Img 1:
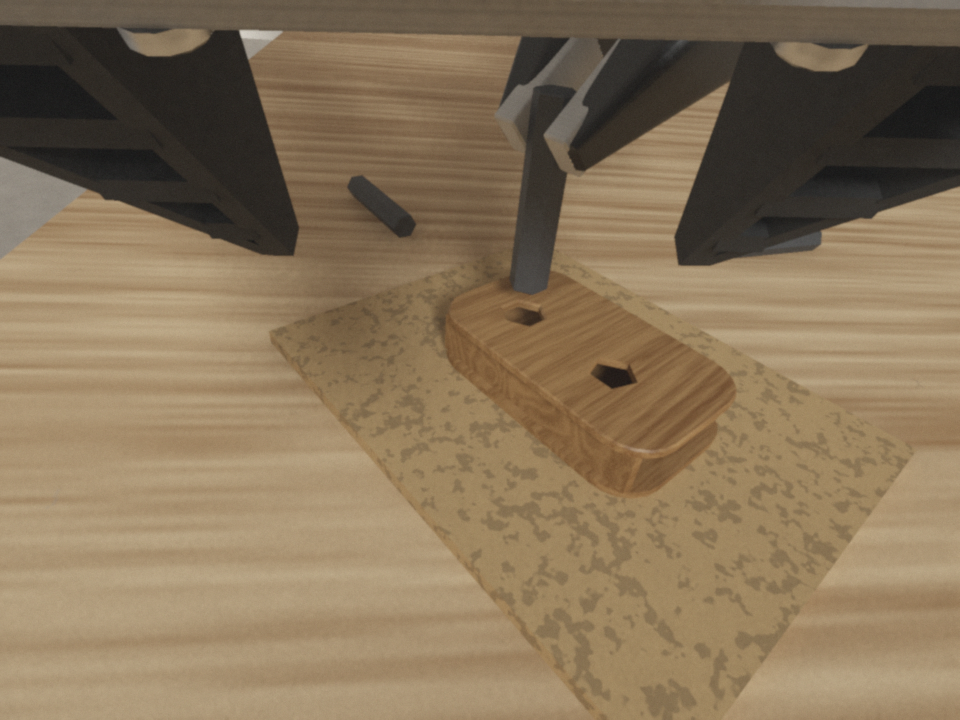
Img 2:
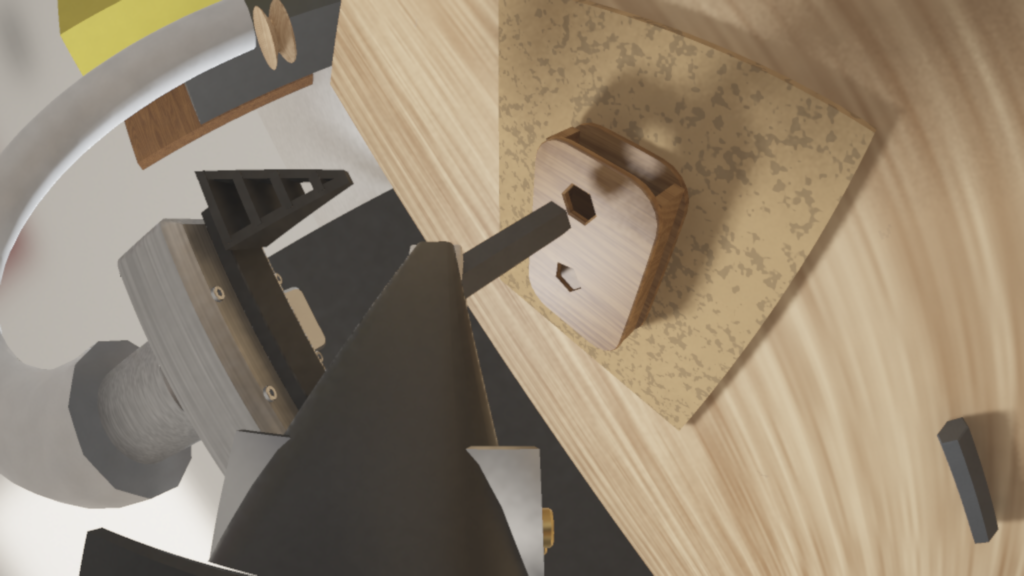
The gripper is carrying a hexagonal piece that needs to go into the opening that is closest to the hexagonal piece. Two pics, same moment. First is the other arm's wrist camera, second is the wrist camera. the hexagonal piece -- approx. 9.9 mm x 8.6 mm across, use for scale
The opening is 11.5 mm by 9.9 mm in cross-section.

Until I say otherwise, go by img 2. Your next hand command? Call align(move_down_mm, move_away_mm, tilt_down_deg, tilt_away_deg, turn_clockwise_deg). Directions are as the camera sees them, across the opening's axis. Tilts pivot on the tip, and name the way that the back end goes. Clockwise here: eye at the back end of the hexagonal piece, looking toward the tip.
align(0.0, 0.0, 0, 0, 0)
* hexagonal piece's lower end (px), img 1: (527, 285)
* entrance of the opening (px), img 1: (523, 312)
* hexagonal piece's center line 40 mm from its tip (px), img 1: (553, 117)
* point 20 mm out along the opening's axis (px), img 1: (534, 242)
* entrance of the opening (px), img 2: (578, 204)
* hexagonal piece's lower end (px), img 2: (558, 217)
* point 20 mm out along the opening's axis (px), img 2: (524, 238)
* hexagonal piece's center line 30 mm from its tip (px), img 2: (467, 274)
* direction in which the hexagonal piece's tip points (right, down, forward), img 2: [0.74, -0.51, 0.44]
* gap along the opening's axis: 8 mm
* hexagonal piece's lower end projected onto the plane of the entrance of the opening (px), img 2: (578, 204)
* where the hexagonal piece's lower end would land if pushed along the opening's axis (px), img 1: (523, 312)

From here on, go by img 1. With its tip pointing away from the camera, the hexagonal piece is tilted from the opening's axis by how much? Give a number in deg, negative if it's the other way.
0
